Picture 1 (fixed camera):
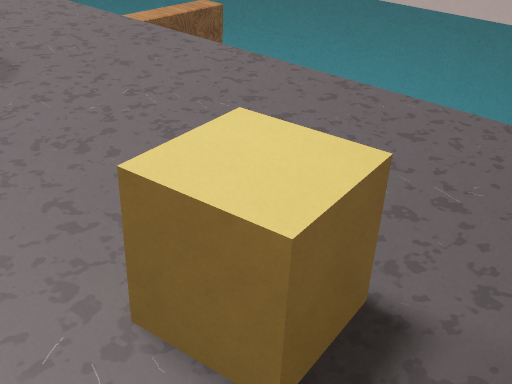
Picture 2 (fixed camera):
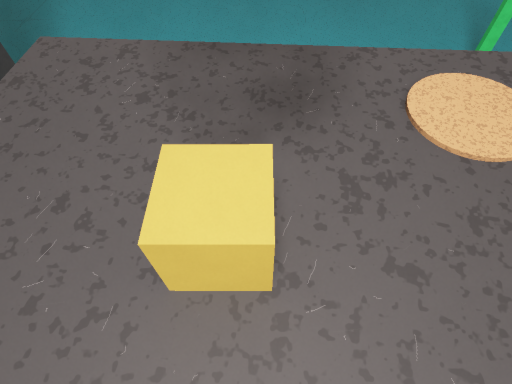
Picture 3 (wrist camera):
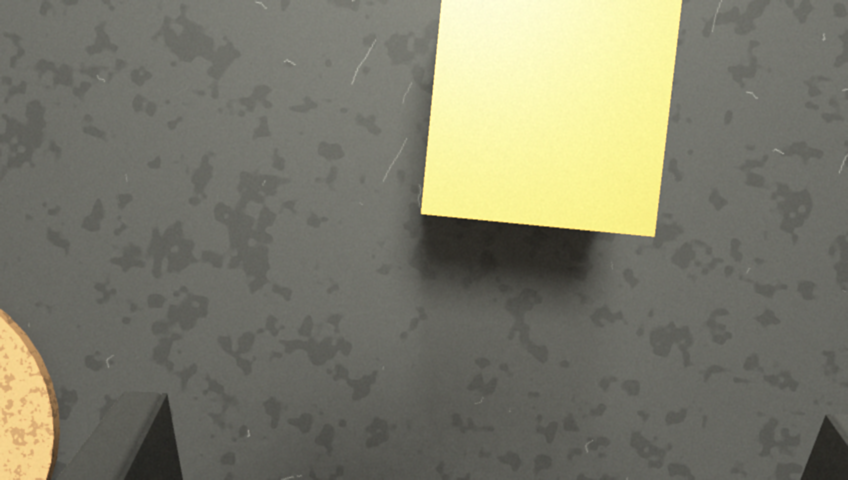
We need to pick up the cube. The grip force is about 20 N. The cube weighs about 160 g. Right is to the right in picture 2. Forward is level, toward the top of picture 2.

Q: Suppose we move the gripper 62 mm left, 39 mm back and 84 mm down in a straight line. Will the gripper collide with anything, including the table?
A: Yes
